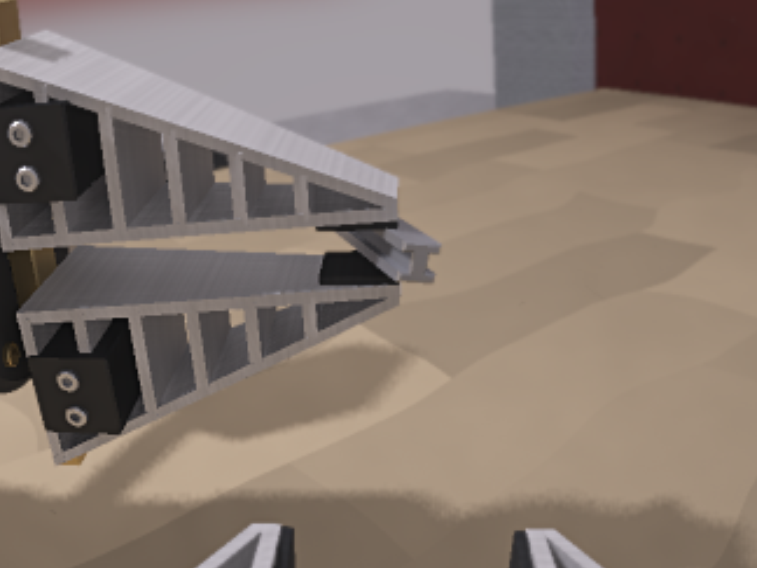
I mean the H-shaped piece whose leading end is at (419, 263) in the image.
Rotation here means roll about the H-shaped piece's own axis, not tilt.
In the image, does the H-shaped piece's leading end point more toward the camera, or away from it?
toward
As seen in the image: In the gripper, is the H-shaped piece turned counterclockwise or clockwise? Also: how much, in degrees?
15° clockwise
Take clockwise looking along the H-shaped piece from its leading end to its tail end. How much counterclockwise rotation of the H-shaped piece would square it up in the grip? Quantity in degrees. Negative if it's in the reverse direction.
15
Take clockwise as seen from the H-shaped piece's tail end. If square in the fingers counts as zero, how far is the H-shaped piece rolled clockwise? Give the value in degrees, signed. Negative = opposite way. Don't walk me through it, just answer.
-15
